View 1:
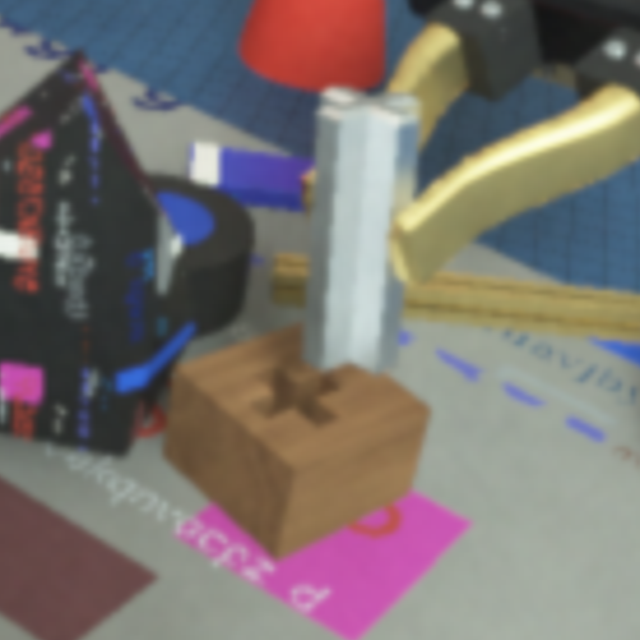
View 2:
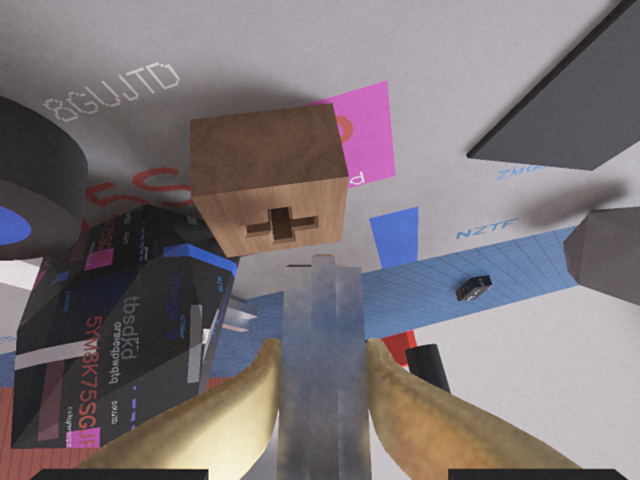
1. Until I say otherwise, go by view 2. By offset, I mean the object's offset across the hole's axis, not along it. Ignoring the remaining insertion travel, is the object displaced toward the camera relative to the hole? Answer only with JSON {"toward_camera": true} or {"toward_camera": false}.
{"toward_camera": true}
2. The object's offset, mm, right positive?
10.5 mm
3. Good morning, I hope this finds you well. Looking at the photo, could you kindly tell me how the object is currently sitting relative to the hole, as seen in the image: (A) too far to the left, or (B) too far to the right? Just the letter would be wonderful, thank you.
B
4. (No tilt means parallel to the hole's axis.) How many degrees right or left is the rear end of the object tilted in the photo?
9° left.
